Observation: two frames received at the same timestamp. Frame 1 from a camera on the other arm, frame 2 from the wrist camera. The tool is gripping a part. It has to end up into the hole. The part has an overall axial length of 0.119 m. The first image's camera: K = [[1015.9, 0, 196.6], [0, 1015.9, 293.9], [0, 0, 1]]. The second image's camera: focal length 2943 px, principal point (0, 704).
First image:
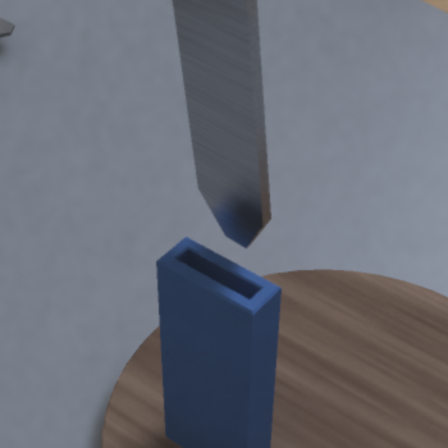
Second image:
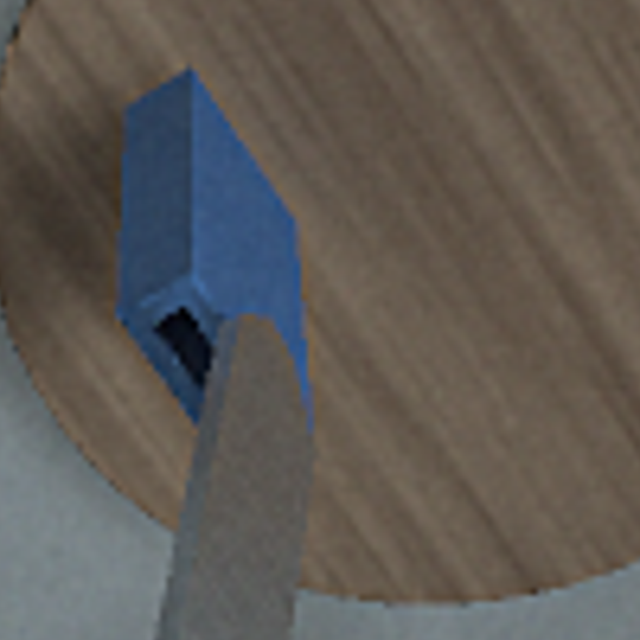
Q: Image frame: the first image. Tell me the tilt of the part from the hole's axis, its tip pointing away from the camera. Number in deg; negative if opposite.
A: 3.4
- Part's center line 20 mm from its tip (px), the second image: (255, 465)
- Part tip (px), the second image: (276, 339)
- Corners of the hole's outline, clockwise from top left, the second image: (154, 325), (184, 307), (277, 439), (247, 456)
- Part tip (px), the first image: (237, 240)
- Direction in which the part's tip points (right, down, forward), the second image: [0.15, -0.56, 0.81]
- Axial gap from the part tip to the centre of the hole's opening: 1.2 mm
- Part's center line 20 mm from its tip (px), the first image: (227, 140)

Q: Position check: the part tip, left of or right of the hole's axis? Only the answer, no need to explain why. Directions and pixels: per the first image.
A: Right
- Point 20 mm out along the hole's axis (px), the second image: (218, 504)
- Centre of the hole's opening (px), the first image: (218, 272)

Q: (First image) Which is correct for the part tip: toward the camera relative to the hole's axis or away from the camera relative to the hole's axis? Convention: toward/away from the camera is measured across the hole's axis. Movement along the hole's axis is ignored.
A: Away
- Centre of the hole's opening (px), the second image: (216, 383)
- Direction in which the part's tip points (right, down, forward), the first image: [0.10, 0.66, 0.75]
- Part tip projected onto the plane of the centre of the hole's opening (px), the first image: (237, 246)
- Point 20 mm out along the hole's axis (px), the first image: (218, 167)

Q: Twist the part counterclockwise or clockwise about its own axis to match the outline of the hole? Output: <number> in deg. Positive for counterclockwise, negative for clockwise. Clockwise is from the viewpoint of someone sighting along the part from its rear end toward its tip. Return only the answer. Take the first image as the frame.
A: 5.0

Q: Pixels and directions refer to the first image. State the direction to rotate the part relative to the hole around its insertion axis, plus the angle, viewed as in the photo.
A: counterclockwise, 5.0°
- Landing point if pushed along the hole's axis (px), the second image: (276, 333)

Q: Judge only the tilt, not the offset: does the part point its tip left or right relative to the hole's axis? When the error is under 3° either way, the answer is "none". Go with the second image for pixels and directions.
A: Right

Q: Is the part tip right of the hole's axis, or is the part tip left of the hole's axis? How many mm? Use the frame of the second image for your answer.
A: 5.0 mm right
